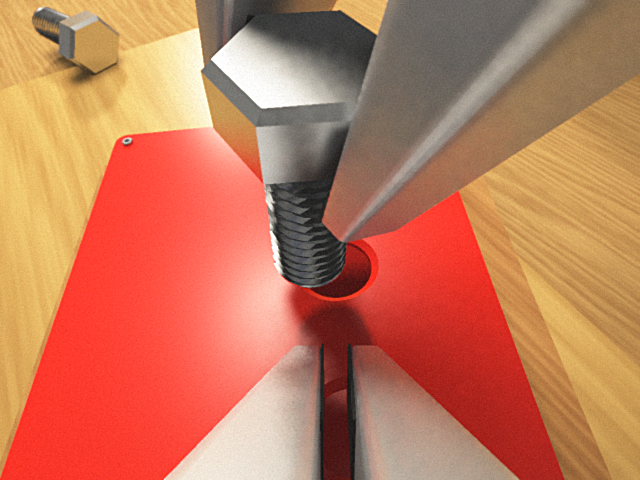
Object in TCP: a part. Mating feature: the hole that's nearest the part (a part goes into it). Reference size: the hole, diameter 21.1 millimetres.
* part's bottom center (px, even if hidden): (310, 259)
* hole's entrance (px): (336, 264)
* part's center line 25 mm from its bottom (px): (308, 198)
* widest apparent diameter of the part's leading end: 66 px
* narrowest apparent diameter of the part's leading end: 54 px
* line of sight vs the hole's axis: 37 deg
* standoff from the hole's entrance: 9.4 mm
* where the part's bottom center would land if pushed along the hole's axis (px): (313, 278)
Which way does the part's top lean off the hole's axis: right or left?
right
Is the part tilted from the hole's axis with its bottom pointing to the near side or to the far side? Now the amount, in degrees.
4 deg to the far side
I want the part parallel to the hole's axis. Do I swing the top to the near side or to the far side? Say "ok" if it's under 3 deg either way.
far side
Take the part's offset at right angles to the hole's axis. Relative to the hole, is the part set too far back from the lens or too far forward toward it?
Too far forward toward the lens, 4.1 mm.
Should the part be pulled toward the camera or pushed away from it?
pushed
